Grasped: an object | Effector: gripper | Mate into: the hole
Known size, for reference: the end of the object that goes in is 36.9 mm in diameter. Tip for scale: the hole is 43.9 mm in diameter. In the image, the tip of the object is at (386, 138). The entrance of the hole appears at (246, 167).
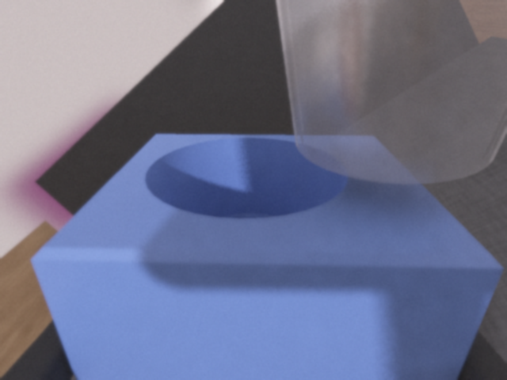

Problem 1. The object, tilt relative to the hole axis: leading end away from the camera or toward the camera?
away
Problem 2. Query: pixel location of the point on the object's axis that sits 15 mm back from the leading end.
(397, 61)
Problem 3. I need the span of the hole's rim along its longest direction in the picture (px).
202
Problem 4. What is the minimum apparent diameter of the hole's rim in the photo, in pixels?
80
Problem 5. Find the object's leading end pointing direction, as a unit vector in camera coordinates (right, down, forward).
[0.08, 0.86, 0.51]
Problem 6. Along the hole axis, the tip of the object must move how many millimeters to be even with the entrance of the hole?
7.7 mm
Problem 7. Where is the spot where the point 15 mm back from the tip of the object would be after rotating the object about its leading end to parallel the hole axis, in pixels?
(401, 60)
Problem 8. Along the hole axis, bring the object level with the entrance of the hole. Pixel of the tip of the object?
(380, 173)
